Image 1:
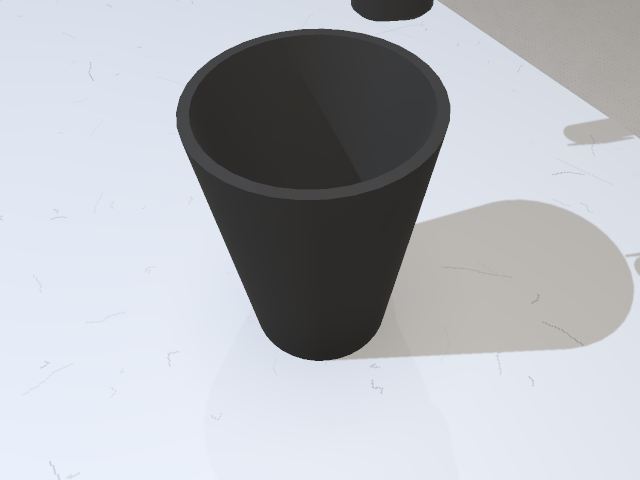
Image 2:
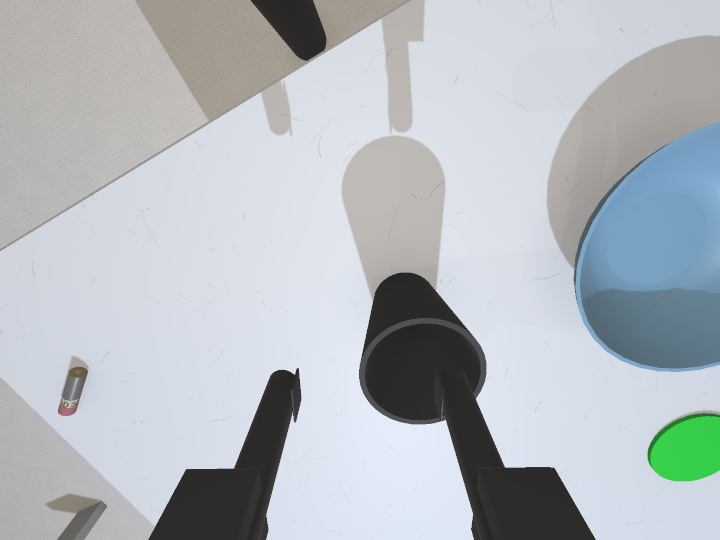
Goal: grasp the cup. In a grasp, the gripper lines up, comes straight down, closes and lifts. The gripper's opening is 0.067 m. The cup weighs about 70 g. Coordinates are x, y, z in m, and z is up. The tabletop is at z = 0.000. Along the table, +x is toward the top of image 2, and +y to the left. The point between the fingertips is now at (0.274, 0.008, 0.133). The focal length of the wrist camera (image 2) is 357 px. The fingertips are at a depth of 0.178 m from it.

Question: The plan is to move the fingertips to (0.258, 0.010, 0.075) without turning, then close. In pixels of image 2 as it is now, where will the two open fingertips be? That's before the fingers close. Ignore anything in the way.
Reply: (313, 347) and (414, 346)

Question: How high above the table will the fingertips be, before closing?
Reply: 0.075 m

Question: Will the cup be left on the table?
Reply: No

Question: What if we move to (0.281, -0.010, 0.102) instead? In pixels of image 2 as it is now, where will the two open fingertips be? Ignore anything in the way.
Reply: (340, 340) and (456, 338)

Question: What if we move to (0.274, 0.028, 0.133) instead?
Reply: (260, 383) and (394, 382)
